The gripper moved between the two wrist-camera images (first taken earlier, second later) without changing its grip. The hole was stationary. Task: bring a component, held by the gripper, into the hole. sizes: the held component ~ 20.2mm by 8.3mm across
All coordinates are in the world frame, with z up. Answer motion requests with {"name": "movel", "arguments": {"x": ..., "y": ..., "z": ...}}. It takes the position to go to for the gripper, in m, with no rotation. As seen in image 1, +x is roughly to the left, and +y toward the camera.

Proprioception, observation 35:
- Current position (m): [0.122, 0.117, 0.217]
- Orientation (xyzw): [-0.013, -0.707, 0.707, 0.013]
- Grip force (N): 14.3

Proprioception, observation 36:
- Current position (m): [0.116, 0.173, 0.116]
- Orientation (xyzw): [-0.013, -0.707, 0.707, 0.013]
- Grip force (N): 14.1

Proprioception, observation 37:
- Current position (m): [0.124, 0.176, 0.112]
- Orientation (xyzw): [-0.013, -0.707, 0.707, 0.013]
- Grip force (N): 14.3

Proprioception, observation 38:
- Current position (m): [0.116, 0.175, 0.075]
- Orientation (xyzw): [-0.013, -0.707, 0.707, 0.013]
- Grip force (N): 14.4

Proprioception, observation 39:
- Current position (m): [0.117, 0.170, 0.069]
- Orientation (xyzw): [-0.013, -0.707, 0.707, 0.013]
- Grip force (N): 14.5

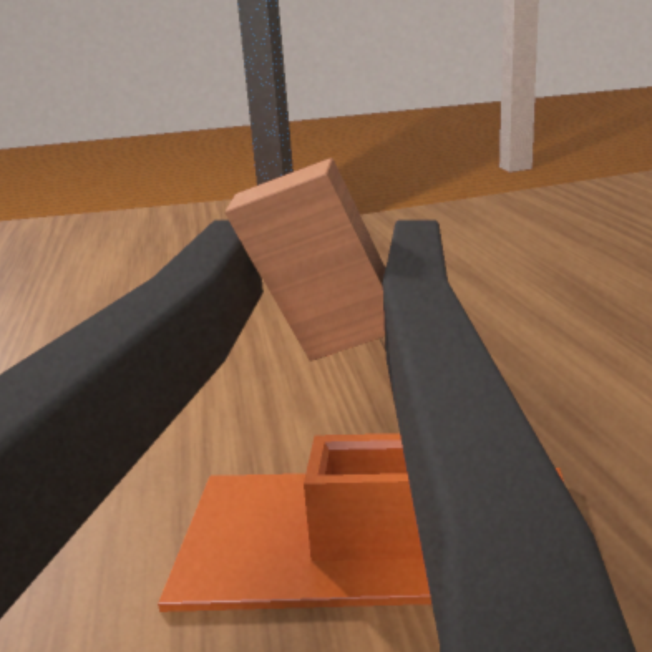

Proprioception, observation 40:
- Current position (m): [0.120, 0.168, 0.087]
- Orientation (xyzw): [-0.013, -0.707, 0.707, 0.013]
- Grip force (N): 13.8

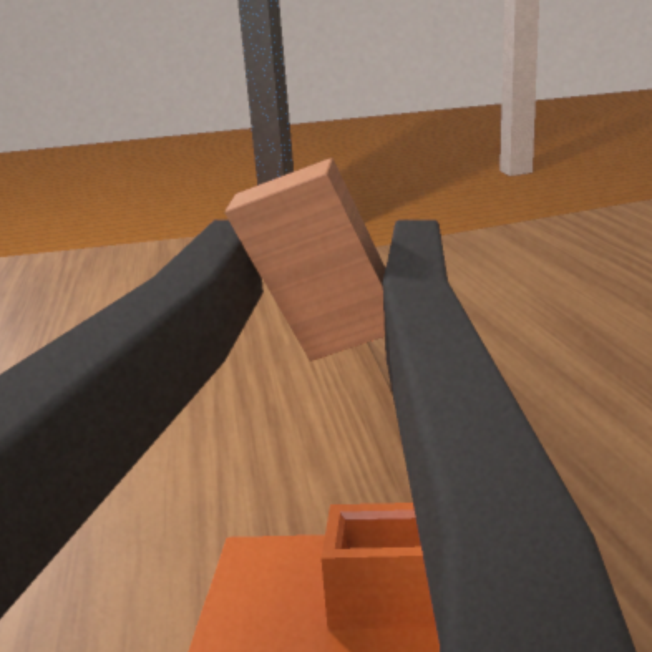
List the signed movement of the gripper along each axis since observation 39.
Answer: [0.003, -0.002, 0.018]
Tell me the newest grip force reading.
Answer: 13.8 N
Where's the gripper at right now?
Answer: [0.120, 0.168, 0.087]
